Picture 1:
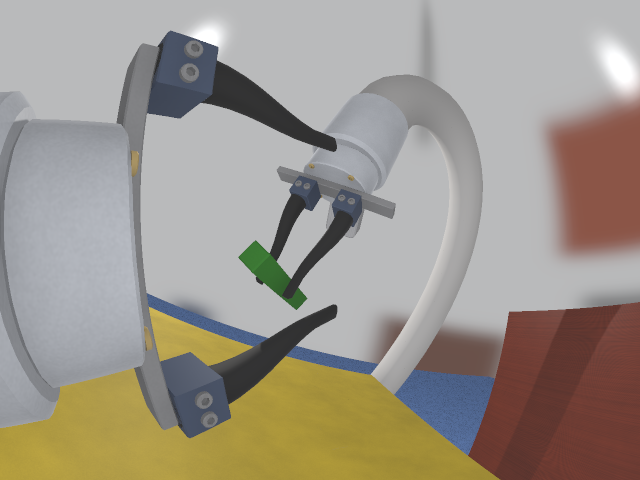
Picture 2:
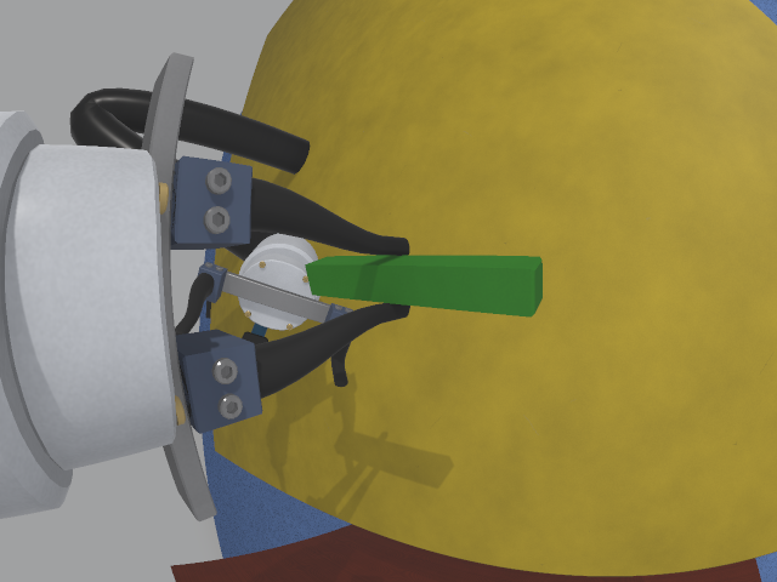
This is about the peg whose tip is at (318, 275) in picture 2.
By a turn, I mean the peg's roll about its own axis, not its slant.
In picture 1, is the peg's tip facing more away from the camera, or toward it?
Toward
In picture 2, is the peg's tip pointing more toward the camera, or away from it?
Away
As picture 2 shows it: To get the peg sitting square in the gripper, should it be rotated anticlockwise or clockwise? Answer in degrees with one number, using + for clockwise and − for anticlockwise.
15.3
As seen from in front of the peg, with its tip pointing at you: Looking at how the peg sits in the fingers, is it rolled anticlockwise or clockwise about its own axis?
Clockwise
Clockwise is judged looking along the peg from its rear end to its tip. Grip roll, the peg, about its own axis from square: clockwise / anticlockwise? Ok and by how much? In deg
Anticlockwise, 15.3°
